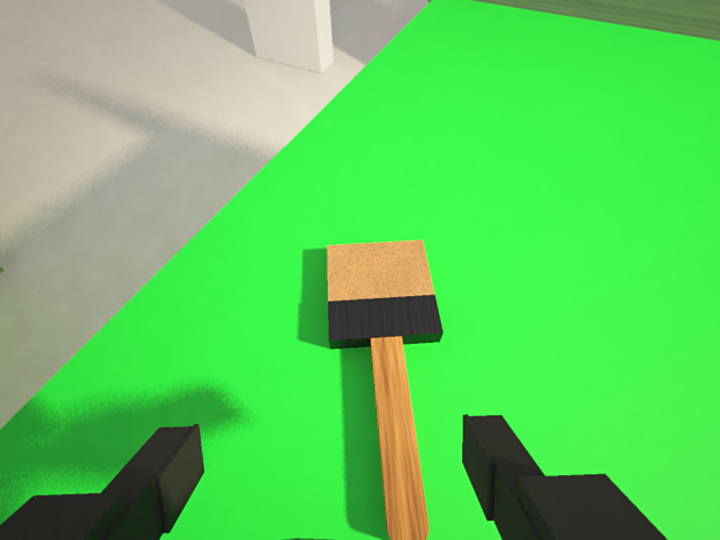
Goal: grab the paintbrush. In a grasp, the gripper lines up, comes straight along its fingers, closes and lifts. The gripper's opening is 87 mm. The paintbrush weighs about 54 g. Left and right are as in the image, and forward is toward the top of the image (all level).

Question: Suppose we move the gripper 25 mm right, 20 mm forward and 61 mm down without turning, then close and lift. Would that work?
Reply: Yes

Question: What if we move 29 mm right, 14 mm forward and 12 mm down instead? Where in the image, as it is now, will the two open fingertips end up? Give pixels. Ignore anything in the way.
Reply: [299, 413] and [525, 405]

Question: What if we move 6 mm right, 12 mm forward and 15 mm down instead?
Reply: [238, 421] and [463, 413]

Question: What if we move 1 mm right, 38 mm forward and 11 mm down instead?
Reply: [236, 352] and [443, 345]

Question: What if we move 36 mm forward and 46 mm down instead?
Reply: [254, 385] and [430, 379]

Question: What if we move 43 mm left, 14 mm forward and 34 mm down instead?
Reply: [141, 426] and [341, 419]

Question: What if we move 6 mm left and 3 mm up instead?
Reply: [180, 446] and [445, 436]
